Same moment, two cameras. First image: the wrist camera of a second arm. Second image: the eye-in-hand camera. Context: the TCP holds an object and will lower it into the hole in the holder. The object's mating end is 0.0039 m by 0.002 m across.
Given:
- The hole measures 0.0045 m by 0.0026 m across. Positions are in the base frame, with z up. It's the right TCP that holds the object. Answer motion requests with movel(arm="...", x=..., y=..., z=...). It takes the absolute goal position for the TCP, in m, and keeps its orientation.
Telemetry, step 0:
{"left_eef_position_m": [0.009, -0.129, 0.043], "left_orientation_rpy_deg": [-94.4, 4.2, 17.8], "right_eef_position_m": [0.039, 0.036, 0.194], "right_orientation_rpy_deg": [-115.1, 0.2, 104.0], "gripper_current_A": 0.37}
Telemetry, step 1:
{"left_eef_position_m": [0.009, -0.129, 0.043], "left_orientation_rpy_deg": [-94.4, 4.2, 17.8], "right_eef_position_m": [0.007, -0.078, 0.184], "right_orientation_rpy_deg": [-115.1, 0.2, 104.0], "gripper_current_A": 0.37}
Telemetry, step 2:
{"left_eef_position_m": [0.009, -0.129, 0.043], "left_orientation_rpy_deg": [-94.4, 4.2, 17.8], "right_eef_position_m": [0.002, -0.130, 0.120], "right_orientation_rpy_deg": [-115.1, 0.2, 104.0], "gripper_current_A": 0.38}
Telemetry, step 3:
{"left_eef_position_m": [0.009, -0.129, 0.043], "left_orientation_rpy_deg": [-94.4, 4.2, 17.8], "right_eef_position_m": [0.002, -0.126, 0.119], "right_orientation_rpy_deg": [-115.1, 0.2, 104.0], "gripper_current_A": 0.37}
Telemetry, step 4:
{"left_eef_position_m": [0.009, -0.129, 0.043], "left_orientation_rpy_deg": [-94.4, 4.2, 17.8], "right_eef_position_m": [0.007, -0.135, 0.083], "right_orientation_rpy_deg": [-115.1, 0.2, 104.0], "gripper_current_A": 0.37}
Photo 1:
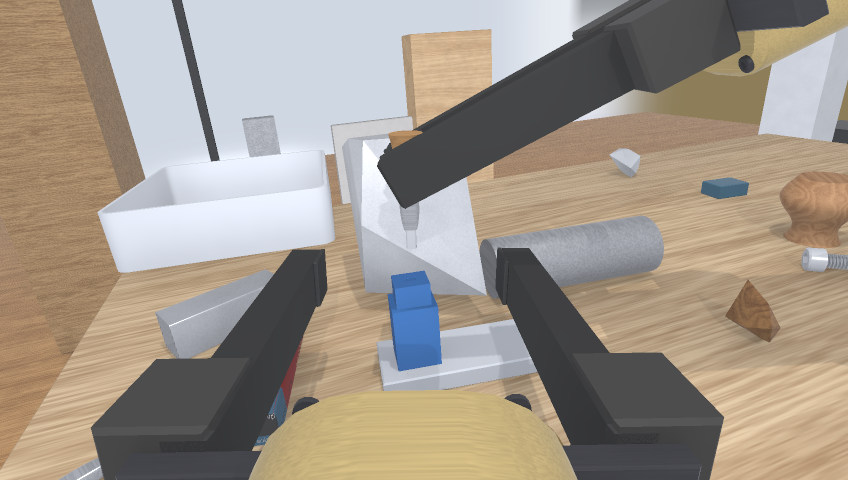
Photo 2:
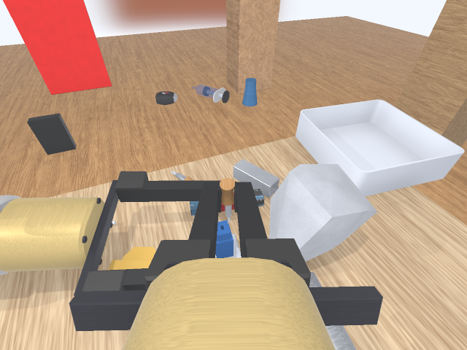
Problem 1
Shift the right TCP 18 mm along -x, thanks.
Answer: movel(arm="right", x=-0.011, y=-0.135, z=0.083)
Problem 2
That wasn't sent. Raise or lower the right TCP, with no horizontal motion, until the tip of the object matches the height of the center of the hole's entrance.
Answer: movel(arm="right", x=0.007, y=-0.135, z=0.072)
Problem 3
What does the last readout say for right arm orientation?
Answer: [-115.1, 0.2, 104.0]
